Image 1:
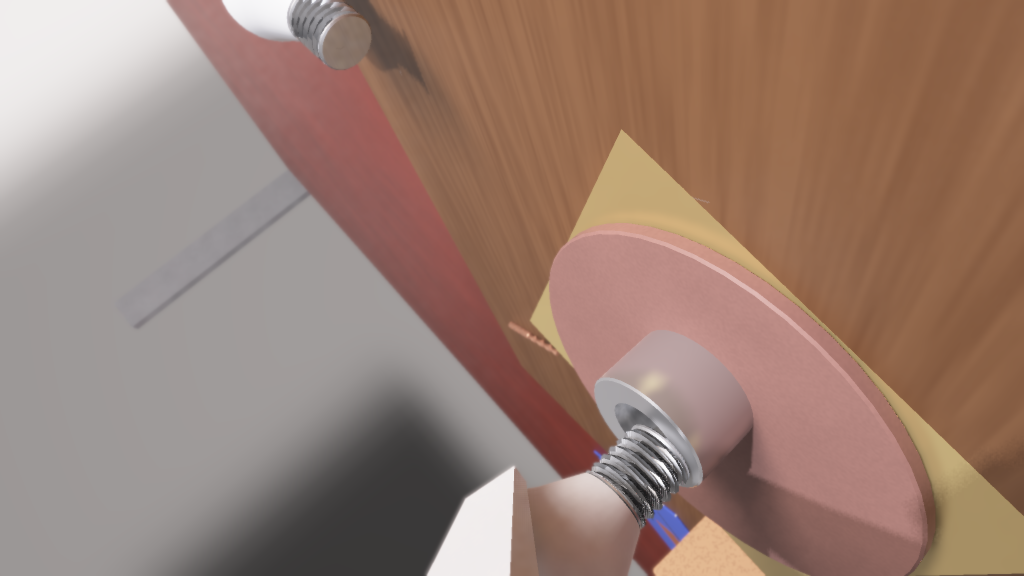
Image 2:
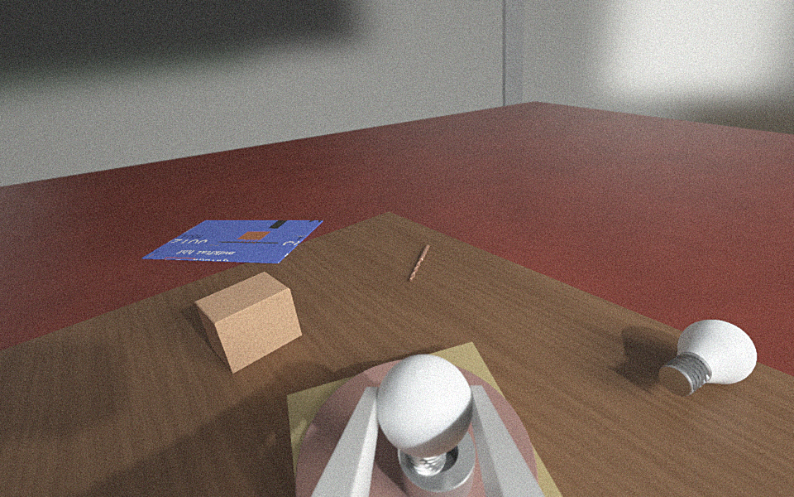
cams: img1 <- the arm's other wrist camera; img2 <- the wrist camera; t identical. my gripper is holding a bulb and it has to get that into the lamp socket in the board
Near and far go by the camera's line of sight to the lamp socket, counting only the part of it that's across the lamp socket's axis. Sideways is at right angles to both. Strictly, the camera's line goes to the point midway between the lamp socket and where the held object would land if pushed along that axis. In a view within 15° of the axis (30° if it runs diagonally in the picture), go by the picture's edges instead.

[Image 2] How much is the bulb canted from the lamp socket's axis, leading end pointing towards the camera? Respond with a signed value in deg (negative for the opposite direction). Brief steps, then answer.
Leading end at [425, 456]
30 mm back along its center line: [424, 405]
If it were straight, that would be at [424, 404]
The difference has a component of 0.3 px nearer to the camera
At about 3.13 px/mm, that's 0.3 / 3.13 = 0.1 mm
Its rear end leans asin(0.1 / 30) = 0° that way
=> 0
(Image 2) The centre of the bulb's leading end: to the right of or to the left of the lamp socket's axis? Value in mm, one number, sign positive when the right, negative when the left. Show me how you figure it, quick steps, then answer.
Leading end at [425, 456], lamp socket at [436, 449]
Gap along the axis ≈ 0.2 mm
Pushed straight in, it lands at [425, 456]
Its miss has a component of 11.2 px to the left
Scale that way ≈ 2.97 px/mm
Offset = 11.2 / 2.97 = 3.8 mm
=> -3.8
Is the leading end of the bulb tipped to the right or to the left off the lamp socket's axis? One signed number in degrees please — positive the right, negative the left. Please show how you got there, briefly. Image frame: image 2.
Leading end at [425, 456]
30 mm back along its center line: [424, 405]
If it were straight, that would be at [424, 404]
The difference has a component of 0.1 px to the right
At about 3.44 px/mm, that's 0.1 / 3.44 = 0.0 mm
Its rear end leans asin(0.0 / 30) = 0° that way
=> 0
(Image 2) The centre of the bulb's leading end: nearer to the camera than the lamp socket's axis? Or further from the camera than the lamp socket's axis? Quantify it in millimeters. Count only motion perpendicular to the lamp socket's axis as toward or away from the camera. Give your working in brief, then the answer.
Image 2: leading end at [425, 456], lamp socket at [436, 449]
Image 1: leading end at [661, 451], lamp socket at [644, 434]
Let g be the gap along the axis, d the offset away from image 2's camera, and s the offset to the right in image 2
s ≈ -3.8 mm
In image 2 it looks -2.0 mm out along the axis: 0.45 g + 0.89 d + 0.02 s = -2.0
In image 1 it looks 0.0 mm out along the axis: 0.93 g + 0.33 d - 0.15 s = 0.0
Solving: g = 0.2 mm, d = -2.3 mm
=> 2.3 mm nearer
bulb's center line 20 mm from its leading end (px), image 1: [586, 527]
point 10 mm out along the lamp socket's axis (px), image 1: [607, 470]
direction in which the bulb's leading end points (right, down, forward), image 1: [0.73, -0.58, 0.36]
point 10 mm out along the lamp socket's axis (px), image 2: [436, 434]
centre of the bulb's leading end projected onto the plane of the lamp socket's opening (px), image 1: [661, 450]
